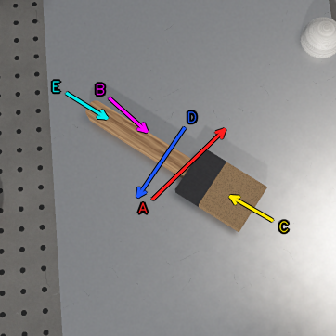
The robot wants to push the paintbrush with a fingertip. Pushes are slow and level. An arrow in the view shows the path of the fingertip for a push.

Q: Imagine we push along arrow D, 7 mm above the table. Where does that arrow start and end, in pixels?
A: From (184, 128) to (137, 196)

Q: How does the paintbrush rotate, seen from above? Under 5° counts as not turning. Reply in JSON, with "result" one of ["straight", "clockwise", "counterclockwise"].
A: {"result": "counterclockwise"}
